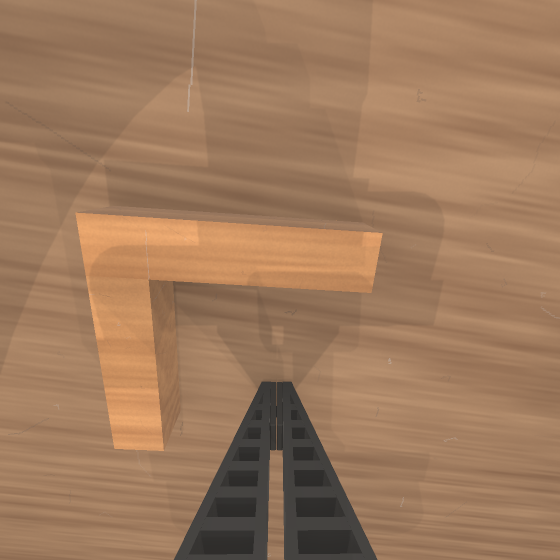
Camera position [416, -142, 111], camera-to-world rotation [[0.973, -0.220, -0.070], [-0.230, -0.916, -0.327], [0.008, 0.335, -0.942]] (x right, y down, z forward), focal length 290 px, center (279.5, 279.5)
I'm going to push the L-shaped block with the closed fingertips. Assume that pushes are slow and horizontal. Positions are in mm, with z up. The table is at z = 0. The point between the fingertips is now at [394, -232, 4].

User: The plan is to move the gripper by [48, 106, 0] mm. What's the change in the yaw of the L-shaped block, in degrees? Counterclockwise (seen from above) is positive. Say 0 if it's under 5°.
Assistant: 45

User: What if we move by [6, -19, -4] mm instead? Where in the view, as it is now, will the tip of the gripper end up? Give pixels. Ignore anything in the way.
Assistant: [298, 416]
